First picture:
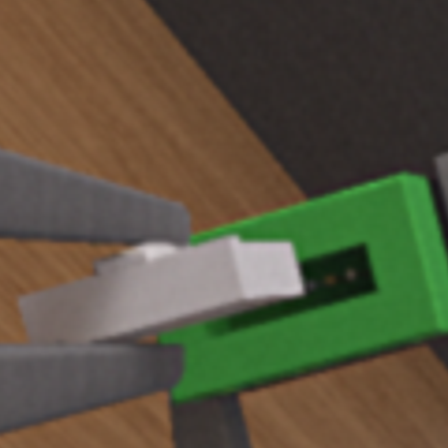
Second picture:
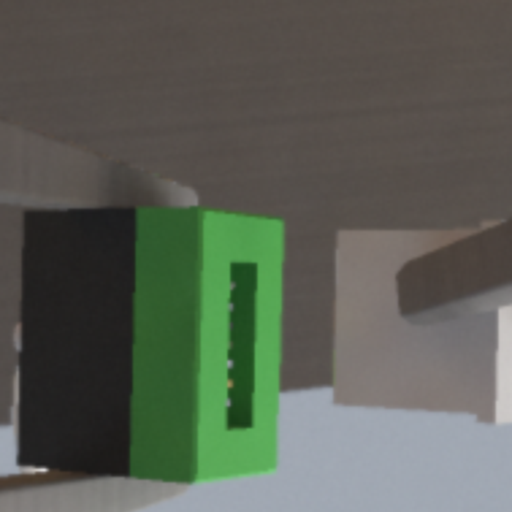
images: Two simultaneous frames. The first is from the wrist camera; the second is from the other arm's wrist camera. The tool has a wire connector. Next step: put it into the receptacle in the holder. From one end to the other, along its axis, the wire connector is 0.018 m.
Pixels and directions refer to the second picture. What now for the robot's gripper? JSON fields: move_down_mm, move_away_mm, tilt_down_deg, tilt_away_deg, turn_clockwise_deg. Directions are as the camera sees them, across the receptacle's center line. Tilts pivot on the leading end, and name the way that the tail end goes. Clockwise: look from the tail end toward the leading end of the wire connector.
{"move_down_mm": 3.1, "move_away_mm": -0.7, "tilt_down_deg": 0, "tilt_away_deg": 1, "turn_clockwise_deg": 0}
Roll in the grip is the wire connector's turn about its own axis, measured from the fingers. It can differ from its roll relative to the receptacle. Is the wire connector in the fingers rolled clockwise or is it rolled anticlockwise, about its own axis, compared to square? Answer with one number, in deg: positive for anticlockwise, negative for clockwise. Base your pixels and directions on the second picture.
18
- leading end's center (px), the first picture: (209,293)
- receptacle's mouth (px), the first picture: (285,291)
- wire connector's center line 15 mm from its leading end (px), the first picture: (143,297)
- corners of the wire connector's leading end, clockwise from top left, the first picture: (115,294), (291,243), (305,293), (127,343)
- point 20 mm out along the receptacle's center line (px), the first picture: (210,293)
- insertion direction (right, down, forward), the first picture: [0.25, -0.01, 0.97]
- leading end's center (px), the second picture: (345,318)
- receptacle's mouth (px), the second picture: (241,345)
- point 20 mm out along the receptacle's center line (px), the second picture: (412,352)
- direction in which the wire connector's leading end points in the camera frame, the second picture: [-0.85, -0.02, 0.53]
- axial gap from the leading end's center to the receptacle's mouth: 11.9 mm
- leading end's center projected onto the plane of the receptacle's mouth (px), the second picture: (246,315)
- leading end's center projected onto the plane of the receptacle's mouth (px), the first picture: (253,292)
